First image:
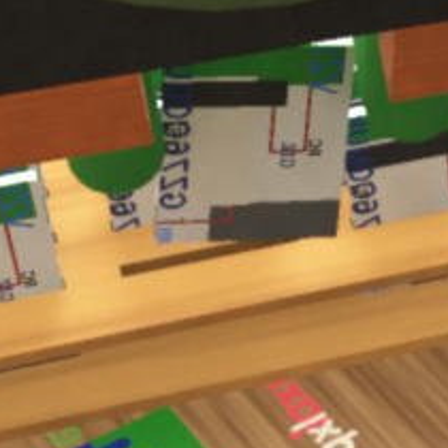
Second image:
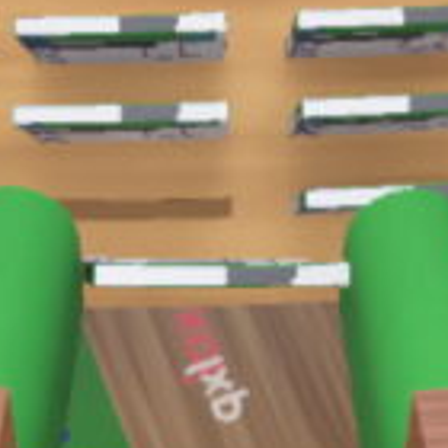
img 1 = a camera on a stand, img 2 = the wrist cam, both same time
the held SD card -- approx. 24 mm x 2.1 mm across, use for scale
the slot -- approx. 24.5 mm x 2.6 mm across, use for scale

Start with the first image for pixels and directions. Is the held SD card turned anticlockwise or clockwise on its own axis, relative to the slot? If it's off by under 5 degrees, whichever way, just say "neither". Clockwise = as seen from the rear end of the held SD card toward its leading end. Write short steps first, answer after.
Across its leading end, its midline runs from (155, 240) to (335, 233)
Matched to the slot, that would run from (155, 242) to (335, 231)
So it's rolled about 2° clockwise
So: neither

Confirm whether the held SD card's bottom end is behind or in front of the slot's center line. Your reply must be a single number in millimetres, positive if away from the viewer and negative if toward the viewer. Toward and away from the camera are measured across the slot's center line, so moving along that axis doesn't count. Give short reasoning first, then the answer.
Leading end at (246, 236), slot at (210, 253)
Gap along the axis ≈ 7.7 mm
Pushed straight in, it lands at (253, 279)
Its miss has a component of 33.4 px toward the viewer
Scale that way ≈ 4.71 px/mm
Offset = 33.4 / 4.71 = 7.1 mm
So: -7.1

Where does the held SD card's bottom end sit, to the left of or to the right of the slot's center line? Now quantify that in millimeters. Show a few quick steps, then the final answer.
Leading end at (246, 236), slot at (210, 253)
Gap along the axis ≈ 7.7 mm
Pushed straight in, it lands at (253, 279)
Its miss has a component of 38.3 px to the right
Scale that way ≈ 7.46 px/mm
Offset = 38.3 / 7.46 = 5.1 mm
So: right, 5.1 mm

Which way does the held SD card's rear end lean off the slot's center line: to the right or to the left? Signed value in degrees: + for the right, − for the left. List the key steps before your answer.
Leading end at (246, 236)
20 mm back along its center line: (255, 117)
If it were straight, that would be at (225, 119)
The difference has a component of 29.4 px to the right
At about 7.85 px/mm, that's 29.4 / 7.85 = 3.7 mm
Its rear end leans asin(3.7 / 20) = 11° that way, so its leading end points to the left
So: +11

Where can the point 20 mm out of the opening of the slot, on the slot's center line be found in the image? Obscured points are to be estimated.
(188, 139)

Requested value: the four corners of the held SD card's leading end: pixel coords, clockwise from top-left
(154, 235), (334, 228), (336, 238), (155, 245)

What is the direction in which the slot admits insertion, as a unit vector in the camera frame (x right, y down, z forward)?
[0.00, 0.77, 0.64]

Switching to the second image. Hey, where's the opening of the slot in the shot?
(133, 210)

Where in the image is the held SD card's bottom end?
(171, 268)

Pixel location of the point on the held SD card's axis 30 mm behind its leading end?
(221, 275)

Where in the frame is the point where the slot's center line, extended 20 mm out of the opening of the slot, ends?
(121, 204)

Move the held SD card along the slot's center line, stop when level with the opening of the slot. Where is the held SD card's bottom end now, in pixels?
(173, 267)

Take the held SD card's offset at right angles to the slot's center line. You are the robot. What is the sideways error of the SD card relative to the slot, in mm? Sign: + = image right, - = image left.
+5.0 mm
